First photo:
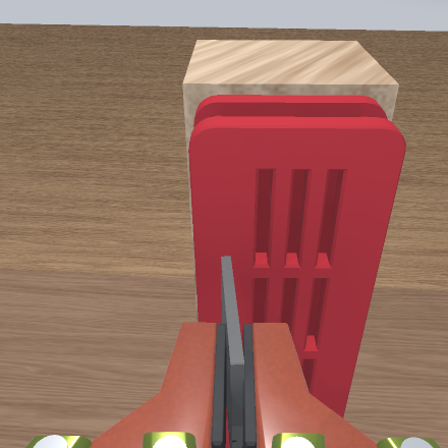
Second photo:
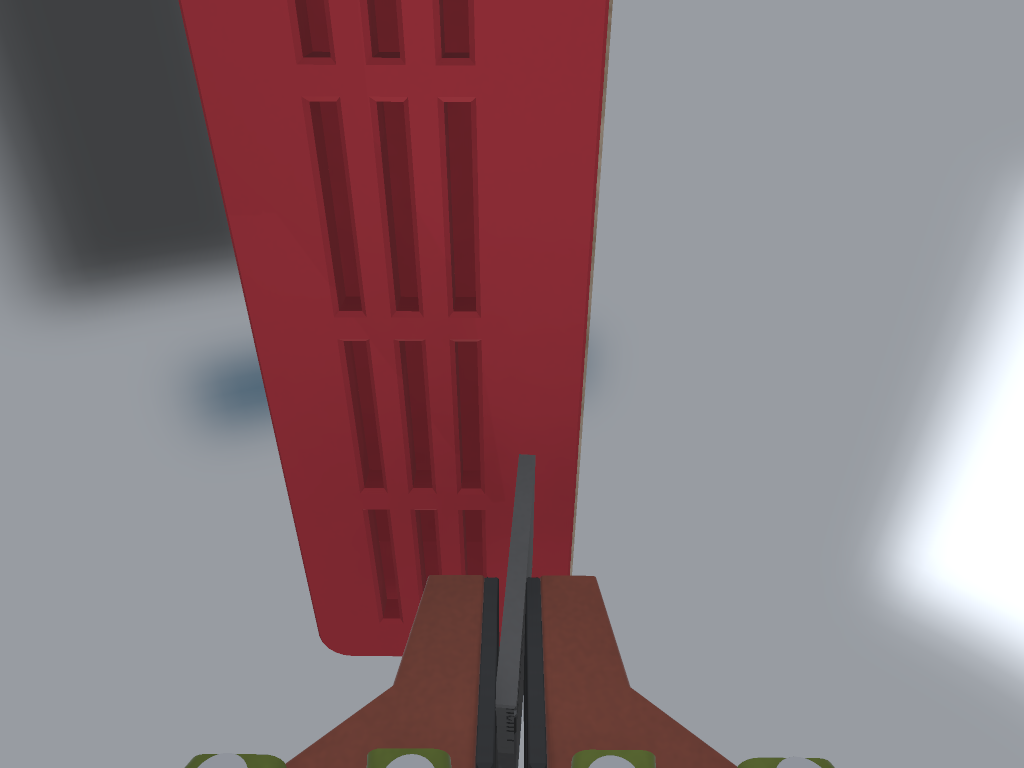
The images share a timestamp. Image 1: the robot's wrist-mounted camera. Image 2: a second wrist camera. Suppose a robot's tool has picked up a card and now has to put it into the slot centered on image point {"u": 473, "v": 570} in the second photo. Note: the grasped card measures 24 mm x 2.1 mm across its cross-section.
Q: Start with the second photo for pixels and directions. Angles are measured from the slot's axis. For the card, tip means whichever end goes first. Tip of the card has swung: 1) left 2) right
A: 2

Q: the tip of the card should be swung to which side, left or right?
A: left

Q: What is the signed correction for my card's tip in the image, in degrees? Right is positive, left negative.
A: -4°

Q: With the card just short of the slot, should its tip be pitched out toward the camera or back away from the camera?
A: Back away from the camera

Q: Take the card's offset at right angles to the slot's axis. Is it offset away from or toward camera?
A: Toward

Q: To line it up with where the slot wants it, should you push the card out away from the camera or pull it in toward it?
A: Push out

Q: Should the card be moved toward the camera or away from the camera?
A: away from the camera

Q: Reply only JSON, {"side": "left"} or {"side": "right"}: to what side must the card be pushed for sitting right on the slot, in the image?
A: {"side": "left"}
